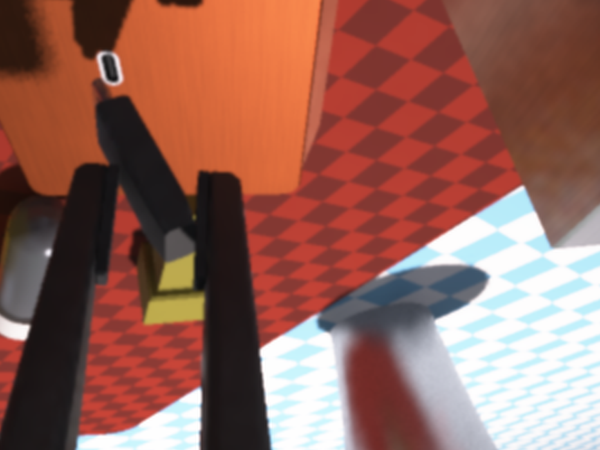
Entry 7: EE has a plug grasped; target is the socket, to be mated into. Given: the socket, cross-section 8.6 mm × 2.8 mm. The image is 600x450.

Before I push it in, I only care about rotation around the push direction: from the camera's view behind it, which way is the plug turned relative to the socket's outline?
Clockwise

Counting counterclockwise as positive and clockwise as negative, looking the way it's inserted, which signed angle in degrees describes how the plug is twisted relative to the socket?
-7°

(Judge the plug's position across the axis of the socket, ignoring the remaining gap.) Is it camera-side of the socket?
Yes.

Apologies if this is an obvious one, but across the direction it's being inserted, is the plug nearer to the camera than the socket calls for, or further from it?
nearer

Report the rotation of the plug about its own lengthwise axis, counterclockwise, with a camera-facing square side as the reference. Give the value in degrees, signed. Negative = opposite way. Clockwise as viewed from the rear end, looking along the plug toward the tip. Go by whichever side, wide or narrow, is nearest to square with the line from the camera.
-16

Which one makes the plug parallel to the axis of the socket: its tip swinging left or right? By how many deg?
right, 26°

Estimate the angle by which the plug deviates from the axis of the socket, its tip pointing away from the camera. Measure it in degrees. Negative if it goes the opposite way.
10

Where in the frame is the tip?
(98, 93)

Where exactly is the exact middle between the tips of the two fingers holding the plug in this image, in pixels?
(158, 173)

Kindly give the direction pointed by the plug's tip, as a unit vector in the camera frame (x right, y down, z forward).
[-0.45, -0.74, 0.49]

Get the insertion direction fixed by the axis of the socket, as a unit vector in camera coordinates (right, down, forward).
[0.00, -0.87, 0.50]

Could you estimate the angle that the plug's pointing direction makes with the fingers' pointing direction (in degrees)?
27°

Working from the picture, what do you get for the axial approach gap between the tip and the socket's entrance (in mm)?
7 mm

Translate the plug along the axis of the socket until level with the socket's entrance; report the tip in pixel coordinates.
(102, 61)

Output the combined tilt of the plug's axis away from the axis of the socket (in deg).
27°
